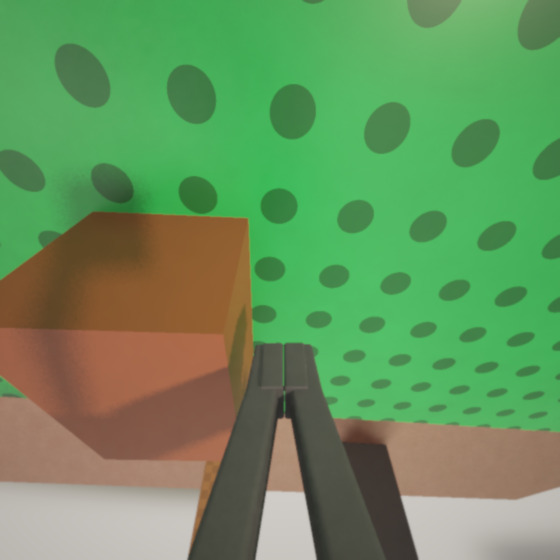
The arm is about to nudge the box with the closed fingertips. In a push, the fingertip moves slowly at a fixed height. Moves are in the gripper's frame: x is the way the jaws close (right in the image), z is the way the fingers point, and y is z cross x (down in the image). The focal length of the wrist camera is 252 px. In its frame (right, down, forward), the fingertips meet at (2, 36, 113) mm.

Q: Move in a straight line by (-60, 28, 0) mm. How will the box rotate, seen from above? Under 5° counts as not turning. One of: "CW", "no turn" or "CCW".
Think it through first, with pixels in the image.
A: The push goes from (283, 360) to (168, 391).
In the image, it goes mostly left.
The center of mass is at (172, 344). Projected to the push's height, it's at (147, 409).
The push's line passes above the center of mass.
Pushing left, above the center of mass, turns it counterclockwise.
Answer: CCW
